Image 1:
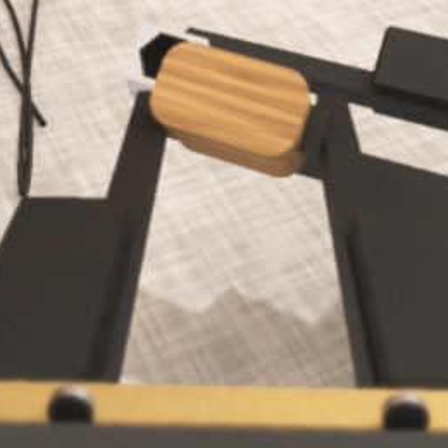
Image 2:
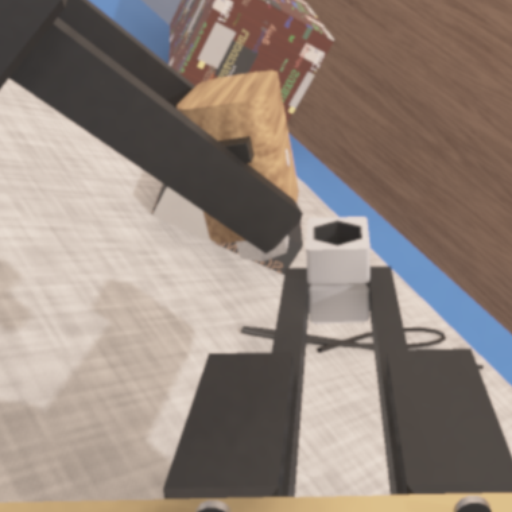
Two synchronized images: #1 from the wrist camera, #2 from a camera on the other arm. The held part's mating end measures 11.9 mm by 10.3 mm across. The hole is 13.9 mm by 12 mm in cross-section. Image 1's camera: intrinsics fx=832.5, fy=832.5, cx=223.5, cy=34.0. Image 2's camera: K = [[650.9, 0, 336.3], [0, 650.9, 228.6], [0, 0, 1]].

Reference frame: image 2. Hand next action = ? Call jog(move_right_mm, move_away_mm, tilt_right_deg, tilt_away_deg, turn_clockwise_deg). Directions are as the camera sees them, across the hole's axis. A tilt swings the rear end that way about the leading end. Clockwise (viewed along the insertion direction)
jog(17.5, 26.6, 7, -4, 0)
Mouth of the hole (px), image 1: (165, 58)
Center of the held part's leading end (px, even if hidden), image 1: (249, 135)
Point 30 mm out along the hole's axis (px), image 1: (151, 5)
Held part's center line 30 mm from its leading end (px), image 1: (232, 104)
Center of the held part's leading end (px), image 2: (265, 250)
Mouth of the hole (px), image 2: (337, 232)
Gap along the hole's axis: 10.4 mm
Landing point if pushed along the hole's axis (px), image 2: (268, 290)
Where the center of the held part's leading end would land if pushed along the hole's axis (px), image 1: (250, 148)
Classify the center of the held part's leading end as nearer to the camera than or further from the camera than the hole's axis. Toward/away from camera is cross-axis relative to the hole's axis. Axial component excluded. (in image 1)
Nearer
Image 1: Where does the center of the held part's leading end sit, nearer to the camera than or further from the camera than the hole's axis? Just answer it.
Nearer
